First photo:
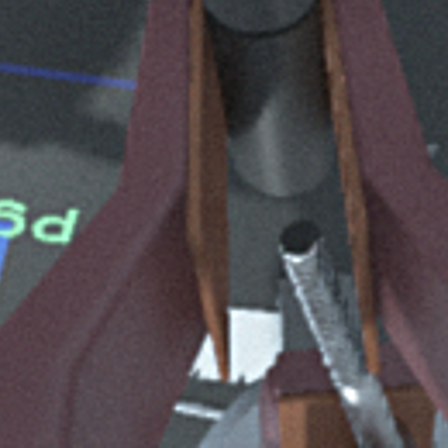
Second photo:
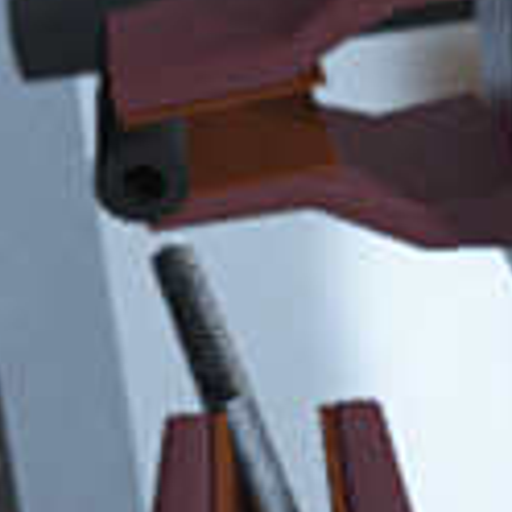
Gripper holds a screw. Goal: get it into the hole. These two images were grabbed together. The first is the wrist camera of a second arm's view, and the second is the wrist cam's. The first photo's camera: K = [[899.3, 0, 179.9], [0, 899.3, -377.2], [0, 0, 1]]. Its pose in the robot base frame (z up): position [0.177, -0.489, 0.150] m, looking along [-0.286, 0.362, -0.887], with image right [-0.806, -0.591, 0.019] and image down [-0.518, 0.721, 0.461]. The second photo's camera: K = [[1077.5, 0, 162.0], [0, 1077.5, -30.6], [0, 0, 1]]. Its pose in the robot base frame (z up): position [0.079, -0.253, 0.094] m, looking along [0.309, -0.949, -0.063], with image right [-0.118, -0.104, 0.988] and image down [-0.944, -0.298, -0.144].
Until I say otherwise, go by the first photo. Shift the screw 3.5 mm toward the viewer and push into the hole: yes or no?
No. That move goes the wrong way. Swing the screw's back end 11.3° to the left and 13.3° away from the viewer, pivoting on its tip. Shift the screw 3.5 mm away from the viewer. Then push it straight in.
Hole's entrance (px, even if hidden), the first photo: [282, 143]
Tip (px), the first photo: [298, 237]
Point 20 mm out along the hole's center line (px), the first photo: [296, 234]
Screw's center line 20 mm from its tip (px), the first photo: [343, 350]
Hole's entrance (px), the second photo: [142, 185]
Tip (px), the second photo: [171, 255]
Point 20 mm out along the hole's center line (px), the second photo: [145, 286]
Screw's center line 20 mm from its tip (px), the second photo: [223, 390]
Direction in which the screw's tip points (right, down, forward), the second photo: [-0.29, -0.56, 0.77]
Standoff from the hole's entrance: 14.8 mm
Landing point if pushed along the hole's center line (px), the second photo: [166, 183]
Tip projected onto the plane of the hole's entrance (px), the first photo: [288, 168]
